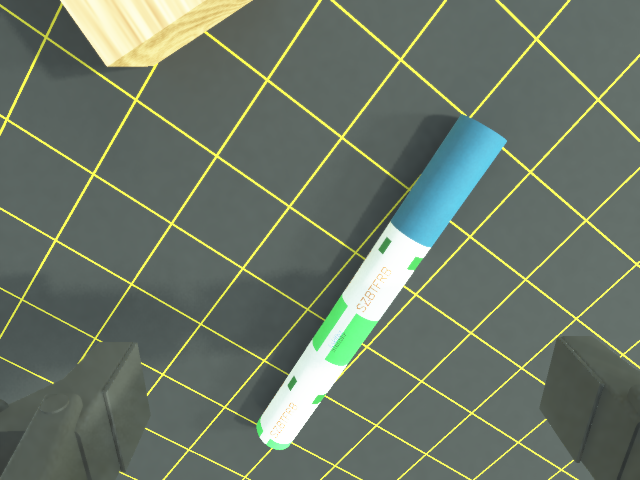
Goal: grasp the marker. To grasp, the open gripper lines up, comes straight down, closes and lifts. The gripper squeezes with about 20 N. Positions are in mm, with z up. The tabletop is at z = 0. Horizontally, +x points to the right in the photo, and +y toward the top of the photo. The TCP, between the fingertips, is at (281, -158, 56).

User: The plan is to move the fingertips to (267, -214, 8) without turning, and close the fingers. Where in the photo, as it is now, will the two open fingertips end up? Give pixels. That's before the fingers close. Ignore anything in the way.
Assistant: (172, 412) and (424, 407)

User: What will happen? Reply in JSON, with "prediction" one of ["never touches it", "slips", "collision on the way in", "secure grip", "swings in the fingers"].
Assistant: {"prediction": "secure grip"}

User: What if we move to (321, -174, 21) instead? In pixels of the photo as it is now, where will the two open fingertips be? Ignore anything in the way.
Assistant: (306, 345) and (599, 341)

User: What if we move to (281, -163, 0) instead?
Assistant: (199, 289) and (468, 286)

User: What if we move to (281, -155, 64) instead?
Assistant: (130, 391) and (566, 384)
